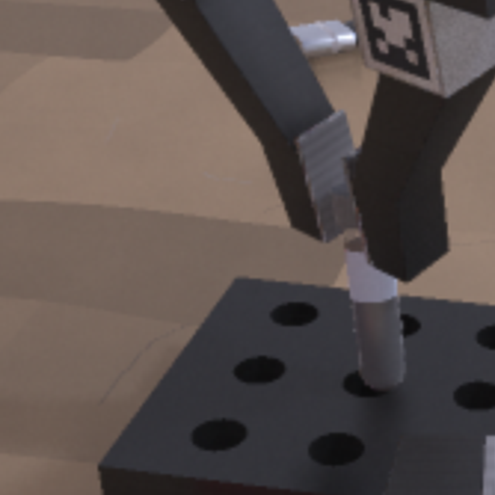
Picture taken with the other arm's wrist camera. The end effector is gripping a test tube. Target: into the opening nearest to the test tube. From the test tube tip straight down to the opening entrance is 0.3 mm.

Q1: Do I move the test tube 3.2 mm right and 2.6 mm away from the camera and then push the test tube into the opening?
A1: No. That move goes the wrong way. Tilt the test tube's upper end 4° right and 8° towards the camera, pivoting on its lower end. Shift the test tube 3.2 mm left and 2.6 mm away from the camera. Then guide it straight in.
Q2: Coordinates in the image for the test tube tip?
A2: [385, 388]
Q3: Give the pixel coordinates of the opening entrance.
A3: [368, 382]
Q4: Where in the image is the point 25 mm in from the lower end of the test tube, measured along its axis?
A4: [370, 267]
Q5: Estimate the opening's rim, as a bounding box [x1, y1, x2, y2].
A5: [342, 368, 394, 397]
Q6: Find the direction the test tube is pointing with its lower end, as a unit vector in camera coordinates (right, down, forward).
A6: [0.05, 0.92, 0.40]
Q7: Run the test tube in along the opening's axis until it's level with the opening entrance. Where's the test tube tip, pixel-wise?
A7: [385, 389]
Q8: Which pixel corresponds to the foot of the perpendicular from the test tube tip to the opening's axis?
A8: [368, 381]
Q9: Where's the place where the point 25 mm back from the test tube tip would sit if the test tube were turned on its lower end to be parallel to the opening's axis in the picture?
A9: [382, 275]
